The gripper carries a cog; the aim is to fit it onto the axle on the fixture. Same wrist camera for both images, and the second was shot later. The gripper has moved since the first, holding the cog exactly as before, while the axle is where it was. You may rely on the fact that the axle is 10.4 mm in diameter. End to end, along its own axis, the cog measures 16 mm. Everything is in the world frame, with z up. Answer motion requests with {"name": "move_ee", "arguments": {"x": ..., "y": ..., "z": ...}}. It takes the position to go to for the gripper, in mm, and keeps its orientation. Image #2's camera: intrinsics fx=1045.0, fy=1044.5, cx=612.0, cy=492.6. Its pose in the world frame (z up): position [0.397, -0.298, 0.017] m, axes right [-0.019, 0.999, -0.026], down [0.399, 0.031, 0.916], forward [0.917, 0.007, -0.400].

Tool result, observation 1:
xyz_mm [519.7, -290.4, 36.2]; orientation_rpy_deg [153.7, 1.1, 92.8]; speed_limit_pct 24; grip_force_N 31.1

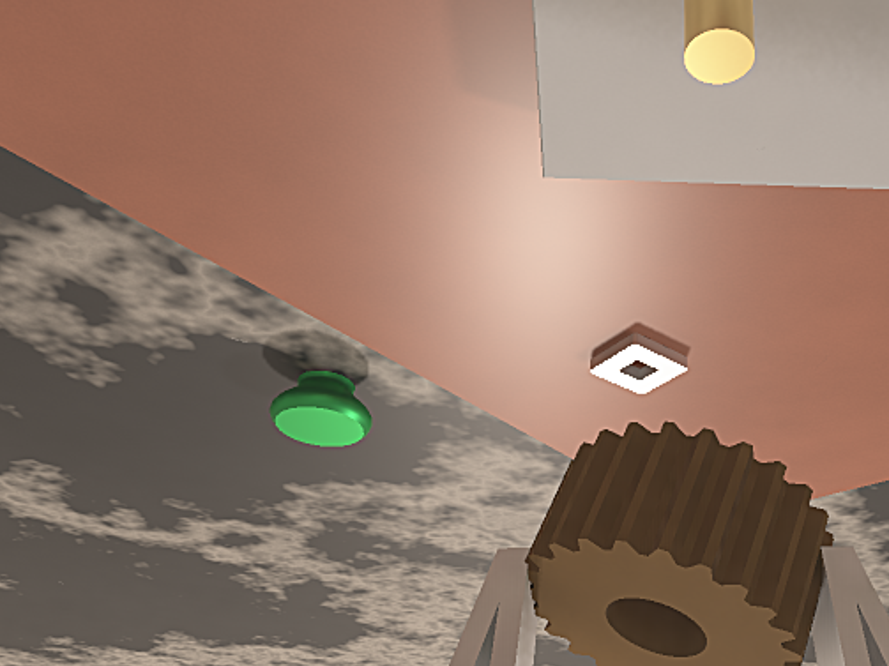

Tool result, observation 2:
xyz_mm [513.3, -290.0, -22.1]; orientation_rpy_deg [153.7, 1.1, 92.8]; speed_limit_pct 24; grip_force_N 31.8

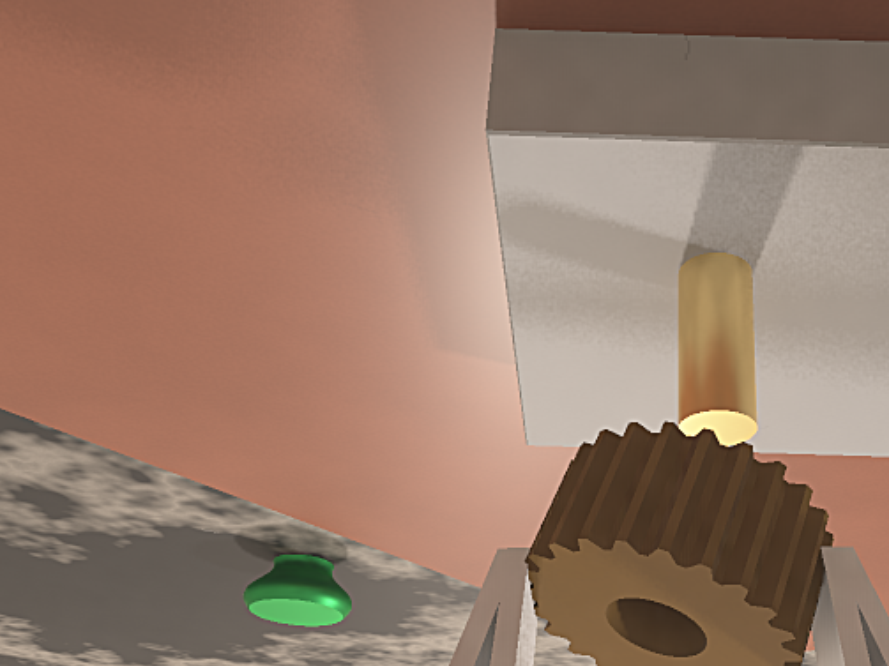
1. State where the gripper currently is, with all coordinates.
[513.3, -290.0, -22.1]
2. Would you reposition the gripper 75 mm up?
{"name": "move_ee", "arguments": {"x": 513.3, "y": -290.0, "z": 52.9}}
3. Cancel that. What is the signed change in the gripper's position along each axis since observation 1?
[-6.4, 0.4, -58.3]
